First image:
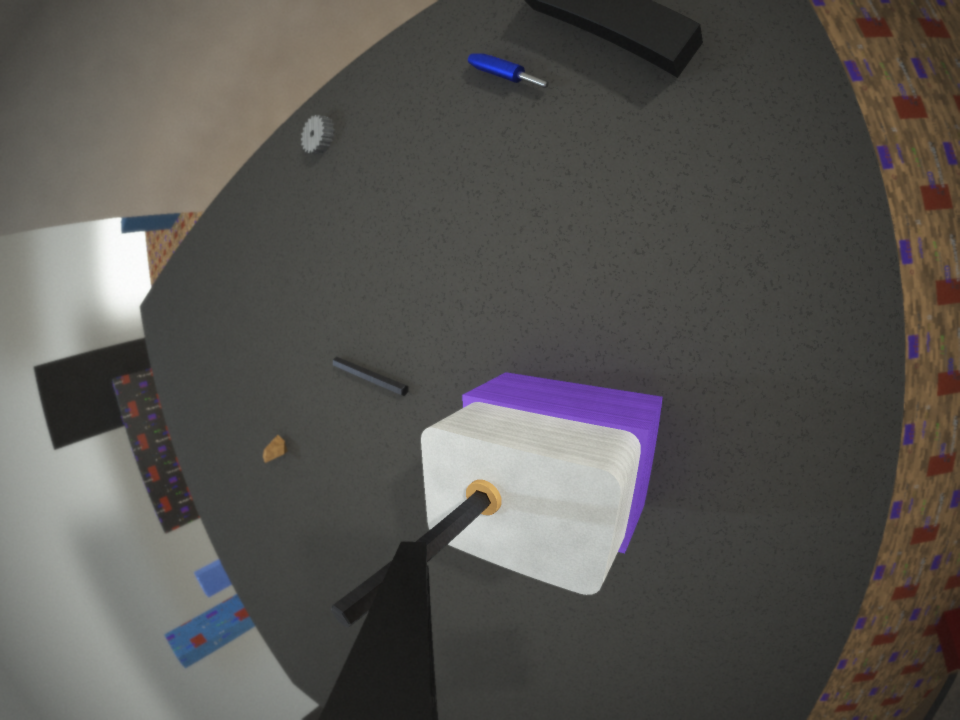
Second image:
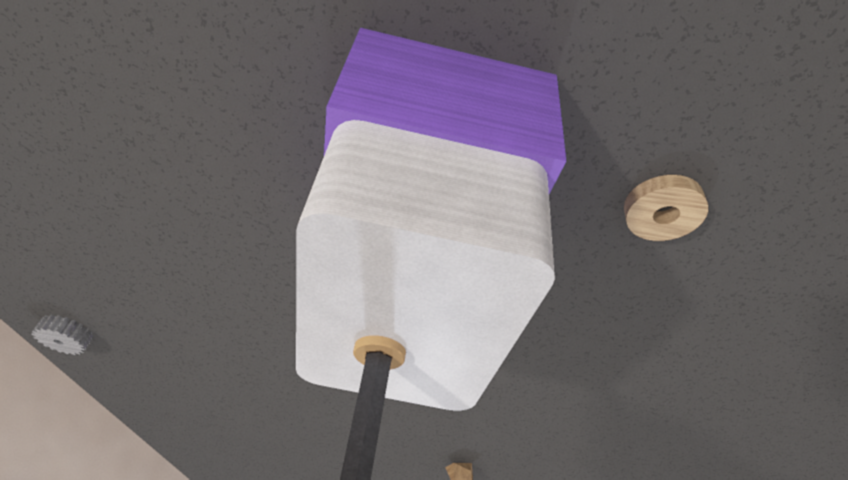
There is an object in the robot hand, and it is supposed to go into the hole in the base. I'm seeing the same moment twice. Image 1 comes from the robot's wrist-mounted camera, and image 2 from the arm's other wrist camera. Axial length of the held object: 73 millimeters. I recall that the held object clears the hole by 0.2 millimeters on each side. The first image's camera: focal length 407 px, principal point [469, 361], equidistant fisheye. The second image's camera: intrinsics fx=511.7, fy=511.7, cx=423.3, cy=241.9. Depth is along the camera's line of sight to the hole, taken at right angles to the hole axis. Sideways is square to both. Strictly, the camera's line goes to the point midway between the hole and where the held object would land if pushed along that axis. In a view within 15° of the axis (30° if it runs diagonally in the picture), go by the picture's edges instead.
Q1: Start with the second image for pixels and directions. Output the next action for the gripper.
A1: It's lined up and straight, so push it straight in.
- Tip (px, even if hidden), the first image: [481, 499]
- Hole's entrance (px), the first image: [481, 499]
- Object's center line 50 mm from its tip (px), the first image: [394, 574]
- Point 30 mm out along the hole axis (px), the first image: [434, 541]
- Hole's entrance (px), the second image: [378, 357]
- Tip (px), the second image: [378, 358]
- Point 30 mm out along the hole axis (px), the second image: [357, 466]
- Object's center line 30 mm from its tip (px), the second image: [357, 466]
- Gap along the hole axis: 0.2 mm
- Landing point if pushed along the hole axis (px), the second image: [378, 357]
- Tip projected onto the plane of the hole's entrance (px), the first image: [481, 499]
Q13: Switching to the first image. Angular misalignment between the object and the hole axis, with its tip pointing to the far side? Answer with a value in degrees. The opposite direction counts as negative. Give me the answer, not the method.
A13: 0
